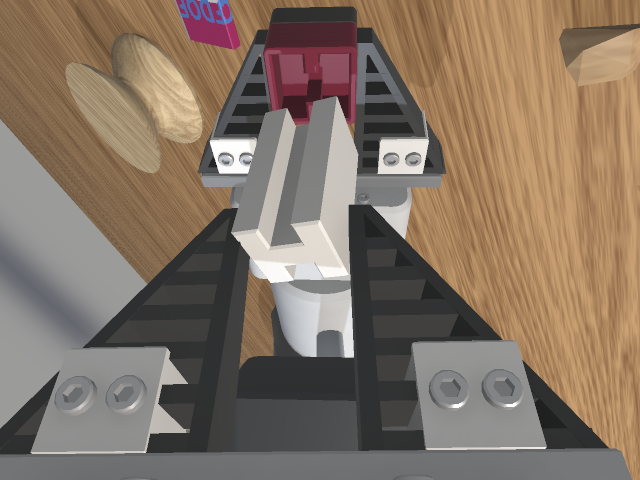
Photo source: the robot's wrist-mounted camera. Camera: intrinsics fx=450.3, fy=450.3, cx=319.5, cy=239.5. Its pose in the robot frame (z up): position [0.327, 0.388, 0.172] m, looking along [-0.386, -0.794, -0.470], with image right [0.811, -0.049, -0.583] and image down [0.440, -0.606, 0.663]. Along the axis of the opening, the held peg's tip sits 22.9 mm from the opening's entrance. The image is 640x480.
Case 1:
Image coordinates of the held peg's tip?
(313, 133)
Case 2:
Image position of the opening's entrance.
(312, 89)
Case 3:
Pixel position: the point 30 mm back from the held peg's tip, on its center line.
(298, 220)
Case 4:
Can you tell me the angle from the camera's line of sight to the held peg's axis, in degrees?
40°
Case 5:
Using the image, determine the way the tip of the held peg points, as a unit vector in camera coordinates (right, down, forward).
[0.11, -0.79, 0.60]
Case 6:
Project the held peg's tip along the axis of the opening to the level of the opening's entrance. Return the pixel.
(317, 82)
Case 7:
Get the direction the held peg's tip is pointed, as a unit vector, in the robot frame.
[-0.49, 0.00, -0.87]
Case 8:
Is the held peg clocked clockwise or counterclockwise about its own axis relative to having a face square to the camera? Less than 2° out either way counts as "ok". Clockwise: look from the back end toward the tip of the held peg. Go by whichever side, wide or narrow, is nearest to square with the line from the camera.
counterclockwise
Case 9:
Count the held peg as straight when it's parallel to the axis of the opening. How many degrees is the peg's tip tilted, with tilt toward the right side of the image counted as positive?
3°
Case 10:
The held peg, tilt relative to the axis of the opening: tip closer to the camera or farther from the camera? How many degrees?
0°
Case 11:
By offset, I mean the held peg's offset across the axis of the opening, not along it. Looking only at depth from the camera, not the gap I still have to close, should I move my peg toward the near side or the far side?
Toward the far side.
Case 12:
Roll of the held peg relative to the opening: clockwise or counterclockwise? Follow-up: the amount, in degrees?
counterclockwise, 17°
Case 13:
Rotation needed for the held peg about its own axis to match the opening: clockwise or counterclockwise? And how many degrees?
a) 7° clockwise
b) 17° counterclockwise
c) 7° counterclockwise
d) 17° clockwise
d
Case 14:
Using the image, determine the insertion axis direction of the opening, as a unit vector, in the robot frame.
[-0.55, 0.00, -0.84]
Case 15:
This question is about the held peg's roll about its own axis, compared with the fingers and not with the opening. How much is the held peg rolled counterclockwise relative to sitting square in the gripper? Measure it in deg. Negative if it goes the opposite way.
+17
